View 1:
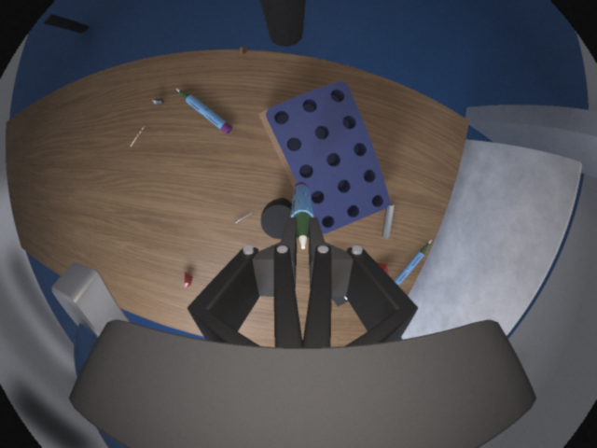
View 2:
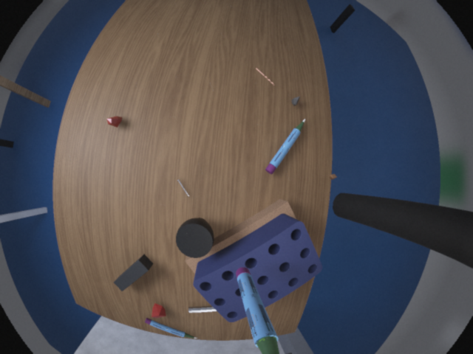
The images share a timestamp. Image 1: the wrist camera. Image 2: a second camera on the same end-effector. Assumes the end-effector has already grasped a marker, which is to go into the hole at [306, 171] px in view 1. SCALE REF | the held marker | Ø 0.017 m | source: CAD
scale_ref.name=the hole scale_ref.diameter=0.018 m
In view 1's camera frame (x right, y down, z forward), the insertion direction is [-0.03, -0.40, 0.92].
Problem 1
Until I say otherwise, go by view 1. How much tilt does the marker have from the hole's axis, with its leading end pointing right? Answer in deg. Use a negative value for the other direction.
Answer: 1

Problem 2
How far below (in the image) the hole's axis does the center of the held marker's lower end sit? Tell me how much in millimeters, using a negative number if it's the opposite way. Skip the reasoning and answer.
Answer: 17

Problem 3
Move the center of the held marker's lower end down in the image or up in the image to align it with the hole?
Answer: up
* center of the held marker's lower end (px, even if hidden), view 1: (301, 188)
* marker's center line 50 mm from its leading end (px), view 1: (301, 199)
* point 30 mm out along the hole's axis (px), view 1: (307, 174)
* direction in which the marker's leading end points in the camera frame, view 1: [-0.01, -0.39, 0.92]
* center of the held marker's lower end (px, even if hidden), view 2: (242, 272)
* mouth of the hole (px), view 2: (251, 263)
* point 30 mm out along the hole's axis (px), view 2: (255, 273)
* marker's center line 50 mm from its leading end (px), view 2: (250, 296)

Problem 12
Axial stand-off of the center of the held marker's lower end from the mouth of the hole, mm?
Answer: Hard to tell at this size: probably 27 to 56 mm. A closer look would help.
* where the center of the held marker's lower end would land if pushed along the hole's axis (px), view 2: (239, 260)
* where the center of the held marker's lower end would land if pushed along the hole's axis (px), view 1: (300, 183)
